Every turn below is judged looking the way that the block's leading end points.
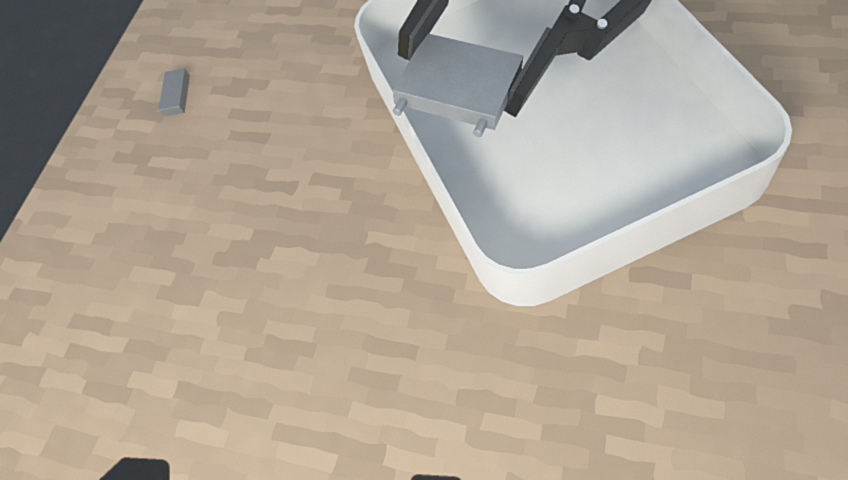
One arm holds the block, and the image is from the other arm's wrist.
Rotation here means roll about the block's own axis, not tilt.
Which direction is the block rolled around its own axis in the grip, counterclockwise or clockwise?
Clockwise
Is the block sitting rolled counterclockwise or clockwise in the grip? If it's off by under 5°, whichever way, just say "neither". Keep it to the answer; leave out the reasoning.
Clockwise
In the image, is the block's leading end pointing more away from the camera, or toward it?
Toward
